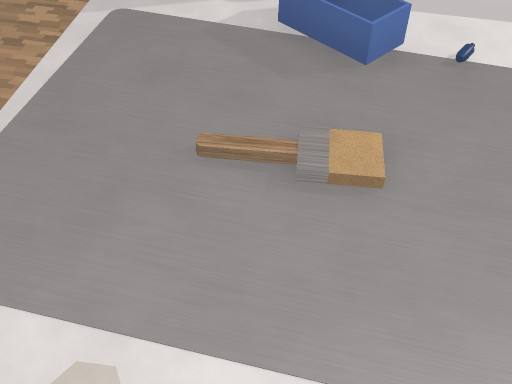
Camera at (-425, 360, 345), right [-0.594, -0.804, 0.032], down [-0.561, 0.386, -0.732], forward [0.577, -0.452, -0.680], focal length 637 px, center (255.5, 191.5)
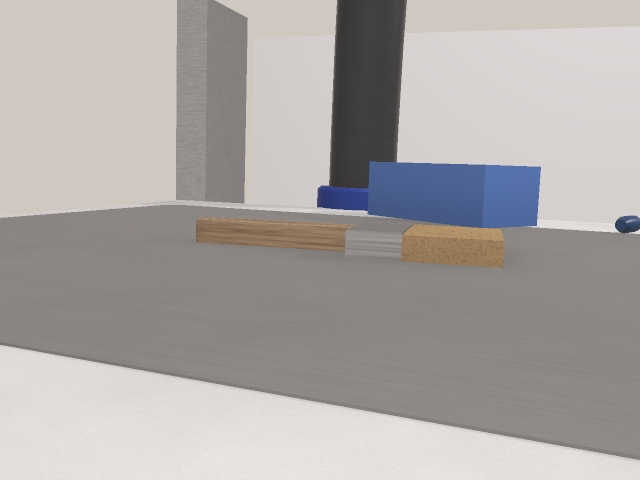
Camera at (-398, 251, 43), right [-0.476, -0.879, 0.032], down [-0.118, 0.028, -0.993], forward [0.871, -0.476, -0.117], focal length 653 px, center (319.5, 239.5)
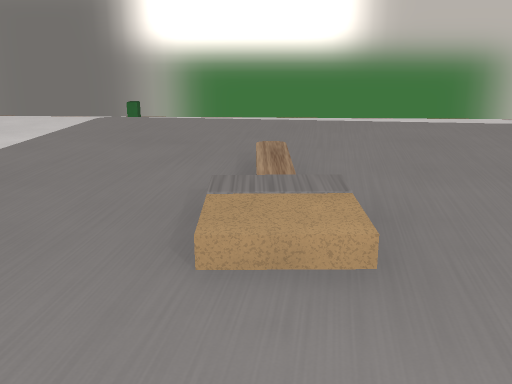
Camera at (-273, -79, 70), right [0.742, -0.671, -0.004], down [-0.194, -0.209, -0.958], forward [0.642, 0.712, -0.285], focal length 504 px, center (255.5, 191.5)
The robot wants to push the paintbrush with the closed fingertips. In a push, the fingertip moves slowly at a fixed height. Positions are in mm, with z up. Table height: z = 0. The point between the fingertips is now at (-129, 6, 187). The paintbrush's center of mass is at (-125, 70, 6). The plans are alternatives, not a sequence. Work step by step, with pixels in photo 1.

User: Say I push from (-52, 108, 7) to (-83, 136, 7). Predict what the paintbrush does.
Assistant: Center of mass: (308, 153)
Path: (222, 124) to (215, 154)
Looking along the push, its line passes 77 mm right of the center of mass.
Pushing on the right turns it counterclockwise.
Answer: It slides, and turns counterclockwise by about 15° (seen from above).

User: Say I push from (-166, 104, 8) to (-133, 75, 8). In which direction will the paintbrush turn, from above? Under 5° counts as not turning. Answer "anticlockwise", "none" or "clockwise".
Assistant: Center of mass: (308, 153)
Path: (309, 195) to (309, 158)
Looking along the push, its line passes 1 mm right of the center of mass.
That leaves almost no lever to turn it.
Answer: none
